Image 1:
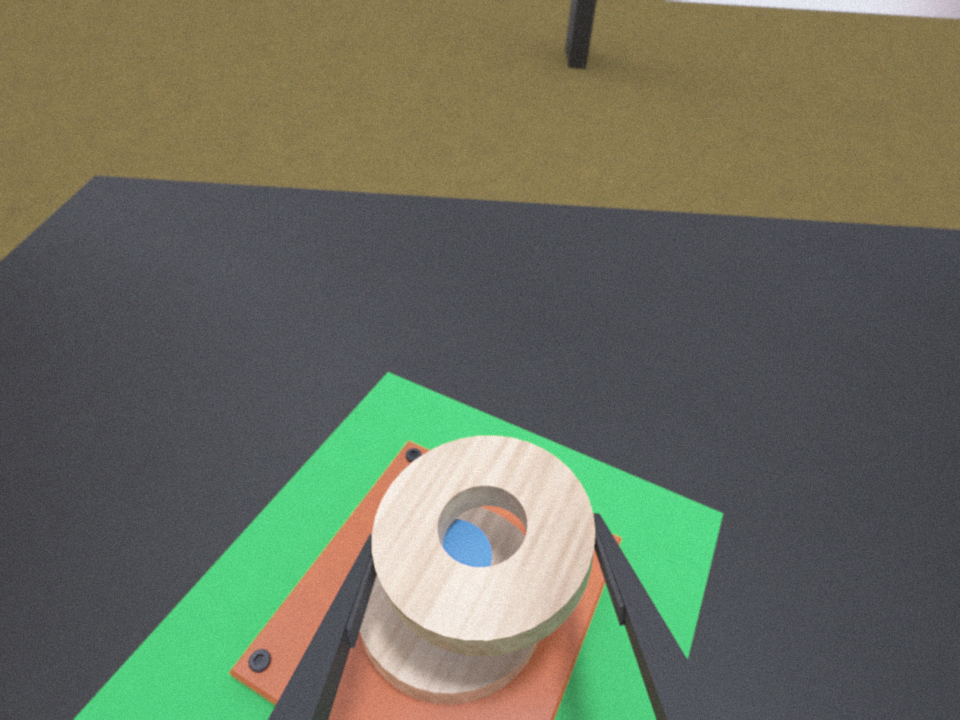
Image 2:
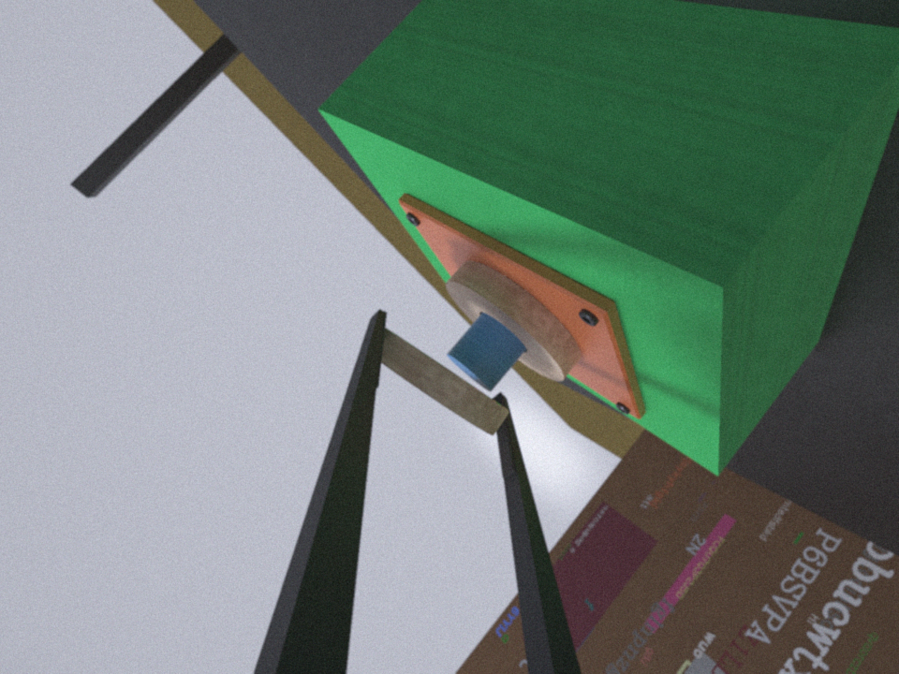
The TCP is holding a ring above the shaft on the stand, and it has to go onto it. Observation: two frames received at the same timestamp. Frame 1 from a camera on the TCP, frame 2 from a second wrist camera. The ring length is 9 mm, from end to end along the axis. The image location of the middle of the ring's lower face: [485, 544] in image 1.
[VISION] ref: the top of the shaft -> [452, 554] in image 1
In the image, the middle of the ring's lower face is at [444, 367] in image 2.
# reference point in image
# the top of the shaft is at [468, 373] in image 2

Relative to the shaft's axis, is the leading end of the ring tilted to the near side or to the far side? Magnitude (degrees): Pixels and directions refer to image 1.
0 deg
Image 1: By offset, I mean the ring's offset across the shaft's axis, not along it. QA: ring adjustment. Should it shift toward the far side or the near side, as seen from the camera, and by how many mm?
Near side, 0.9 mm
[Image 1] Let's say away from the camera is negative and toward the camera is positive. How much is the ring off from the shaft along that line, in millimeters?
-0.9 mm
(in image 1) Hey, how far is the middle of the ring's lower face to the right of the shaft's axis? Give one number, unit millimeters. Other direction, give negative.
7.8
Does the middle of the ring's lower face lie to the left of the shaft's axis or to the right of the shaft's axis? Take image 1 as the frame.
Right
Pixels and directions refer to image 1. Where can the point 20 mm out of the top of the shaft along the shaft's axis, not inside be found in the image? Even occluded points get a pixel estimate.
[452, 509]
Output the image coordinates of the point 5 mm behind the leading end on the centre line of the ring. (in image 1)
[483, 533]
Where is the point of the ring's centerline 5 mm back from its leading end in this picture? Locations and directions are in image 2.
[435, 380]
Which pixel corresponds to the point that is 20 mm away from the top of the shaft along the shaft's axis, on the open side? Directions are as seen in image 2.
[428, 420]
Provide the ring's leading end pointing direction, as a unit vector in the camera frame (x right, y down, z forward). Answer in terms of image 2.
[0.56, -0.83, 0.07]
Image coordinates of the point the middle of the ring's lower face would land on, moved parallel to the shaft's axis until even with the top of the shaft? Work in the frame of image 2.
[452, 358]
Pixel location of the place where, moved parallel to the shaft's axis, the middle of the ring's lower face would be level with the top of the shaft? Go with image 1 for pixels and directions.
[484, 552]
